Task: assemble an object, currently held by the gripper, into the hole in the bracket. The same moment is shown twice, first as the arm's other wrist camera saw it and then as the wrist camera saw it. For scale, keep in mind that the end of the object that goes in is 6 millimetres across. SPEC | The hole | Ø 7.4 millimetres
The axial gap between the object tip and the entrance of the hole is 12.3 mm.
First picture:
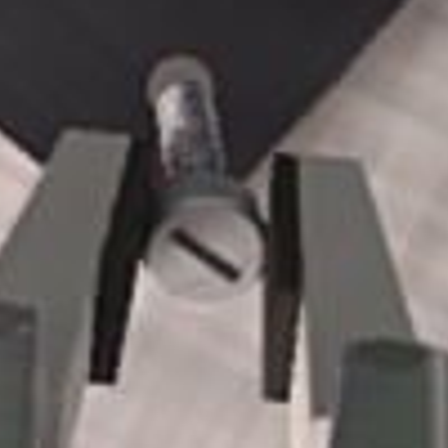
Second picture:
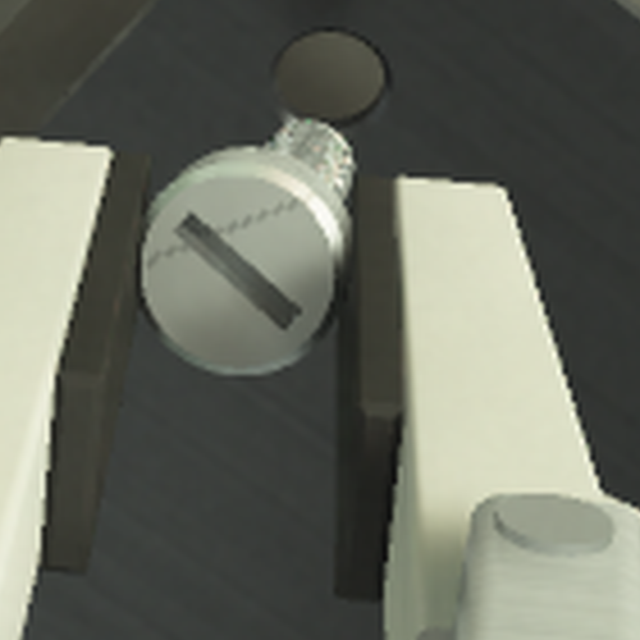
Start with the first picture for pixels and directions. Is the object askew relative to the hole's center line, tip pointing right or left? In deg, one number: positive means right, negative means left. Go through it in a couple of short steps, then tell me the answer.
Tip at (185, 104)
30 mm back along its center line: (204, 241)
If it were straight, that would be at (173, 136)
The difference has a component of 29.5 px right
At about 11.12 px/mm, that's 29.5 / 11.12 = 2.7 mm
Its rear end leans asin(2.7 / 30) = 5° that way, so its tip points left
=> -5
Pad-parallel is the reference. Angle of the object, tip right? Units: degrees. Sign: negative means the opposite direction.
-7
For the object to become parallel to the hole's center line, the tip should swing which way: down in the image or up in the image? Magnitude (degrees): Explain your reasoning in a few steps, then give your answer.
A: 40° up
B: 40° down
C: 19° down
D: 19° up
Tip at (185, 104)
30 mm back along its center line: (204, 241)
If it were straight, that would be at (173, 136)
The difference has a component of 107.4 px down in the image
At about 11.03 px/mm, that's 107.4 / 11.03 = 9.7 mm
Its rear end leans asin(9.7 / 30) = 19° that way, so its tip points up in the image
=> C
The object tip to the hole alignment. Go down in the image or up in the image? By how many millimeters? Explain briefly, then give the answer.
Tip at (185, 104), hole at (179, 89)
Gap along the axis ≈ 12.3 mm
Pushed straight in, it lands at (189, 93)
Its miss has a component of 4.2 px down in the image
Scale that way ≈ 8.74 px/mm
Offset = 4.2 / 8.74 = 0.5 mm
=> up, 0.5 mm
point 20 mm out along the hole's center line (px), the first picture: (171, 106)
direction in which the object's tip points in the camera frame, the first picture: [-0.10, -0.38, 0.92]
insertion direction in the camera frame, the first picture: [-0.01, -0.06, 1.00]
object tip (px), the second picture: (308, 166)
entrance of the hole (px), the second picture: (329, 84)
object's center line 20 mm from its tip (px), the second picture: (268, 225)
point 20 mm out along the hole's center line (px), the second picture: (324, 234)
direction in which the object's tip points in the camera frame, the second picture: [0.10, -0.11, 0.99]
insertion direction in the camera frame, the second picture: [0.01, -0.43, 0.90]
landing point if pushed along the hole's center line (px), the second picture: (312, 78)
